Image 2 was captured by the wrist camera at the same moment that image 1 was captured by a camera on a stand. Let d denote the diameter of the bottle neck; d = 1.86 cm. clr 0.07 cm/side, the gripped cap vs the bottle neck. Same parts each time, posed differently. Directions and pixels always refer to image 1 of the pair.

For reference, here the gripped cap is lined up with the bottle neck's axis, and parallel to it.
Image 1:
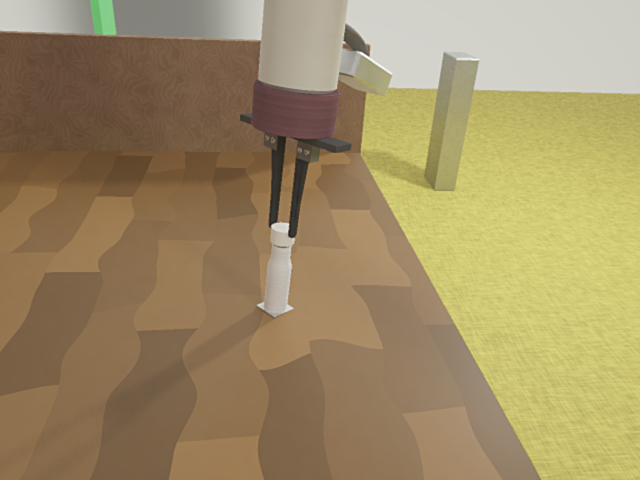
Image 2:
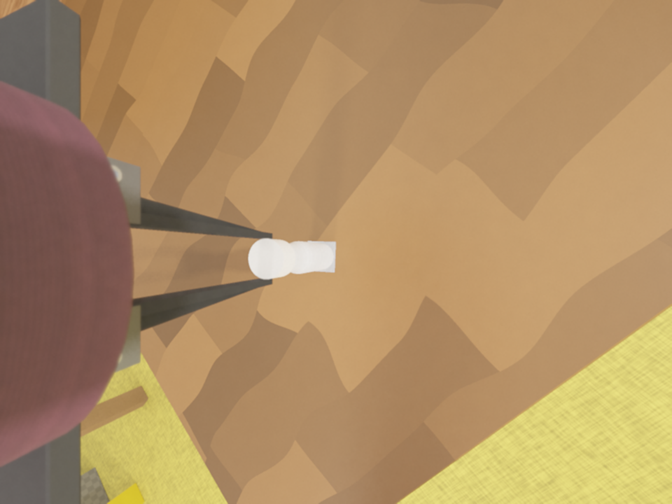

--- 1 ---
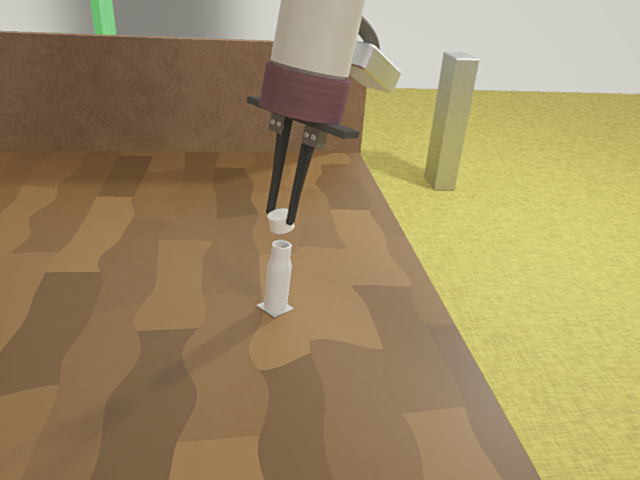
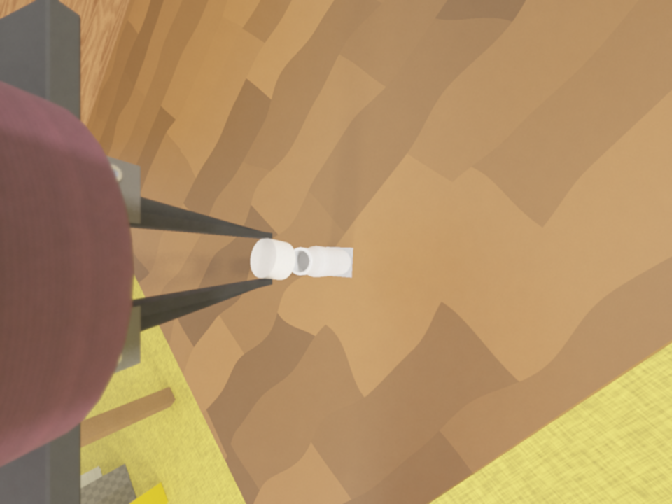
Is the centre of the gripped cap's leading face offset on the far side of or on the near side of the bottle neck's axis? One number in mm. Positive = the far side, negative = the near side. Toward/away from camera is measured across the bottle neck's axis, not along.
-1.3
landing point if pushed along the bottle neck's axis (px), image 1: (280, 244)

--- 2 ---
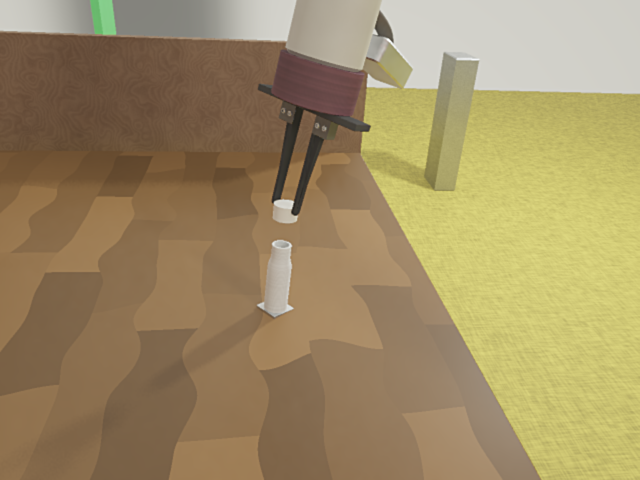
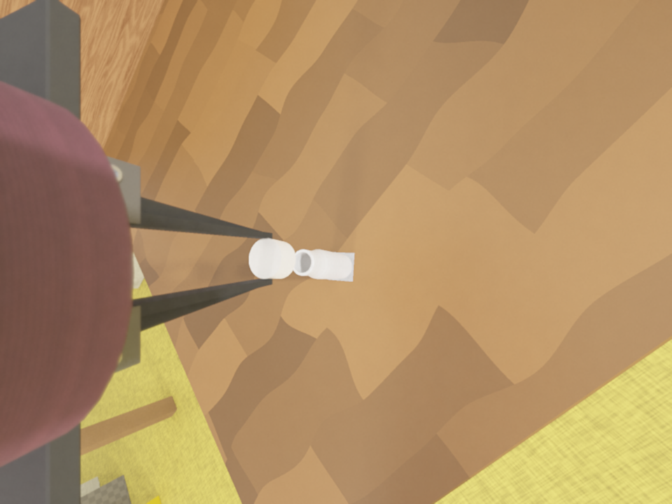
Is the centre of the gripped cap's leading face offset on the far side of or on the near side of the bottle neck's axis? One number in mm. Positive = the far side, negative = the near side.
+0.3
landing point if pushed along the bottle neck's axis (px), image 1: (282, 244)

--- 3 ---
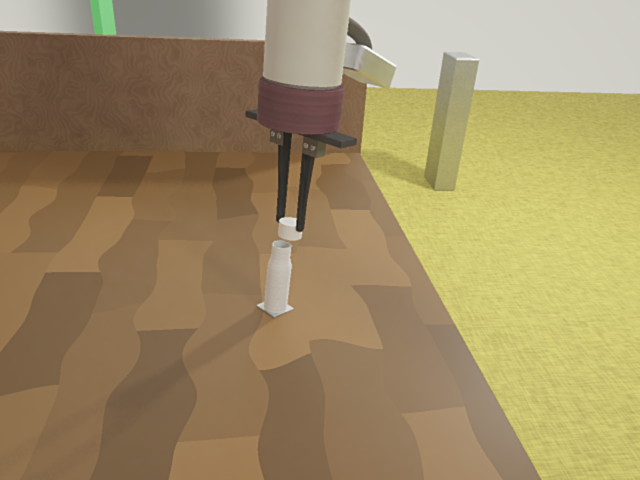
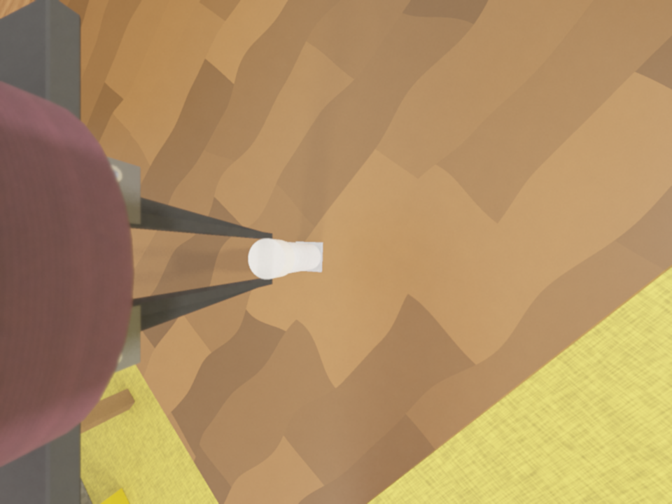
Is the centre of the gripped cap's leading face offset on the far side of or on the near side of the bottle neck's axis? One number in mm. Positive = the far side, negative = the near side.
+7.6
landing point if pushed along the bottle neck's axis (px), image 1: (288, 241)

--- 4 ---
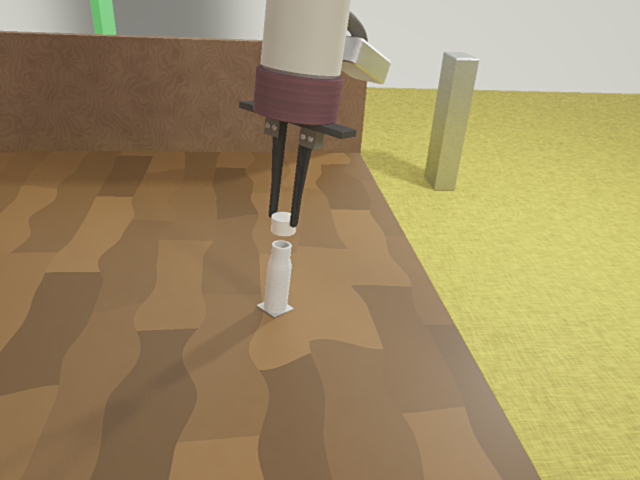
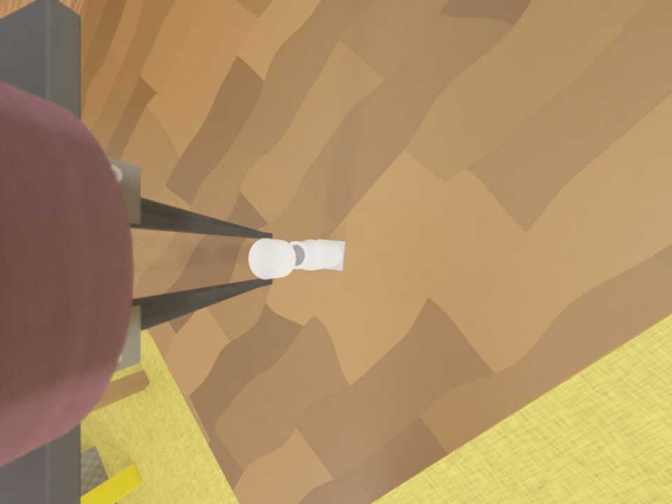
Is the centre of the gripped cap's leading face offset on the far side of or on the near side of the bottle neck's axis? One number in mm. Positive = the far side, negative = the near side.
-3.3
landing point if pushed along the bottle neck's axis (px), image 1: (281, 245)

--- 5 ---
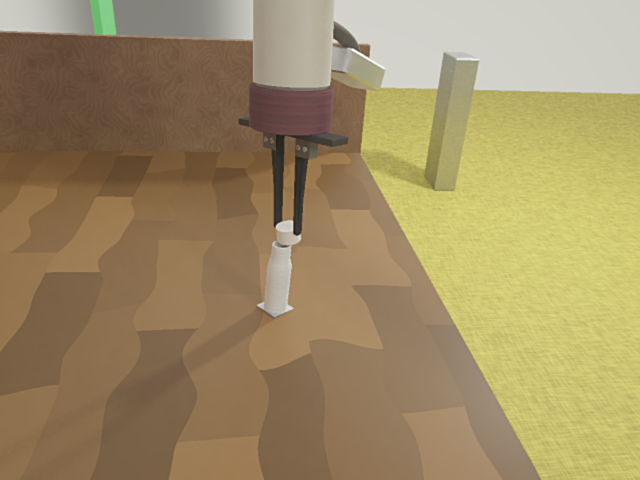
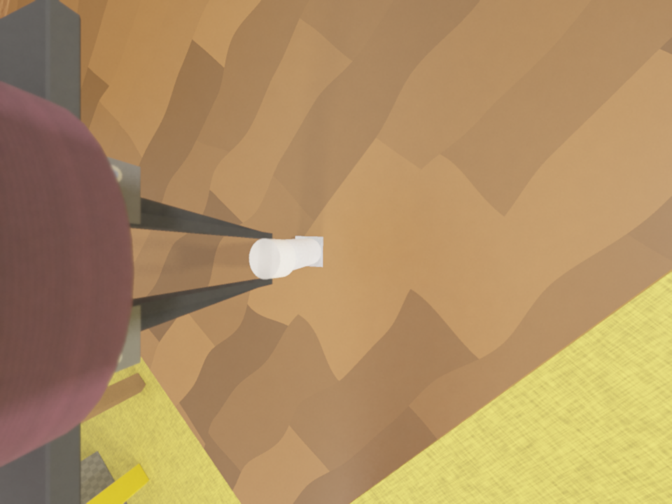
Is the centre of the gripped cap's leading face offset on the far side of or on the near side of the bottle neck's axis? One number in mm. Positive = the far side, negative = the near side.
+8.2
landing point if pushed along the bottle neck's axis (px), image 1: (288, 241)
